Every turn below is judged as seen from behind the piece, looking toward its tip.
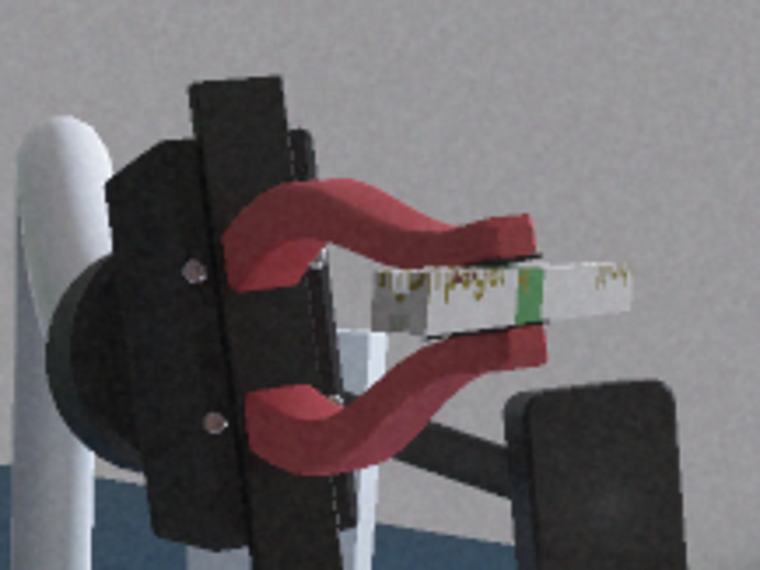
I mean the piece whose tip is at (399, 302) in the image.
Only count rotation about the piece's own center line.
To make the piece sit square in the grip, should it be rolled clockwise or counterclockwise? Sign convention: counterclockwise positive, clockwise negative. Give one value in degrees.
-11
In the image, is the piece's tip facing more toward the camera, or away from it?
toward
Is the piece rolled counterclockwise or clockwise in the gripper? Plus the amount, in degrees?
11° counterclockwise
